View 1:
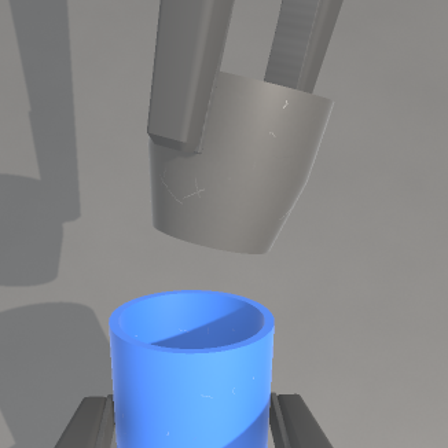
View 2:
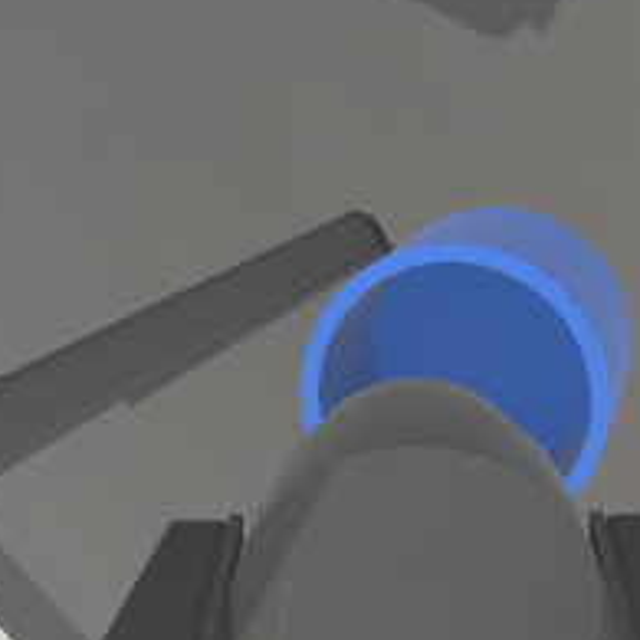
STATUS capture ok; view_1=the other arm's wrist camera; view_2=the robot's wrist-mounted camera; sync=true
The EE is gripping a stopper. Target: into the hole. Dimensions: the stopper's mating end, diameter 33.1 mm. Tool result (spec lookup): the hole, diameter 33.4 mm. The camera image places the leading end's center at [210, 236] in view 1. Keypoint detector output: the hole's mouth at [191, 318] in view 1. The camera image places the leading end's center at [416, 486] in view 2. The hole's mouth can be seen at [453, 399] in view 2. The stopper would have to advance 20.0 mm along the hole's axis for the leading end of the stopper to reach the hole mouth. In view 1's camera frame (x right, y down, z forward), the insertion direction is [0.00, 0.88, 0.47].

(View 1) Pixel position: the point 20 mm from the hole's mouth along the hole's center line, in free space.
[191, 232]
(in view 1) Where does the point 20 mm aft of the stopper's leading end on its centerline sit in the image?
[233, 138]
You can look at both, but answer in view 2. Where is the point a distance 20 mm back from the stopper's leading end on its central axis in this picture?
[417, 568]
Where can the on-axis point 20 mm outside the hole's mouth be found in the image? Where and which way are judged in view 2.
[423, 440]
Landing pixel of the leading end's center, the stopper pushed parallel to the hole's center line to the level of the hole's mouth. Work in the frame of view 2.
[447, 442]
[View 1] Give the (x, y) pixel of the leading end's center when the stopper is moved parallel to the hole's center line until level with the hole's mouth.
[210, 324]
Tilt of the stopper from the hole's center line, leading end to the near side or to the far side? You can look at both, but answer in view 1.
Near side
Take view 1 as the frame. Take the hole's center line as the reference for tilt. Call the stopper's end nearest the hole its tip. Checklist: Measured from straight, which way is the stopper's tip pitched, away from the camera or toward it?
The tip is pitched 6° toward the camera.
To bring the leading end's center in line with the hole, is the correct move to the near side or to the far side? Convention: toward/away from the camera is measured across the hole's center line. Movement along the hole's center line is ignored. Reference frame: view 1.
Far side
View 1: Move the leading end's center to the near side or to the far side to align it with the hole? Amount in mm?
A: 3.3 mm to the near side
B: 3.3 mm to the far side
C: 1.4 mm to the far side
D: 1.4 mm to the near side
B
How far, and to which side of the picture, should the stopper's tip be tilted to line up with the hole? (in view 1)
12° to the right
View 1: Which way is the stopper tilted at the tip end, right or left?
Left
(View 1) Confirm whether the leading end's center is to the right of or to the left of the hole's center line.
Right
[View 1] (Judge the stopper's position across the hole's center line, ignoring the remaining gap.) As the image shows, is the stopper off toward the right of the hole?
Yes
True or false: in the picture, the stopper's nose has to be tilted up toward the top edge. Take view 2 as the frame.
False
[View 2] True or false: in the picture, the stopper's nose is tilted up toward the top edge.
True
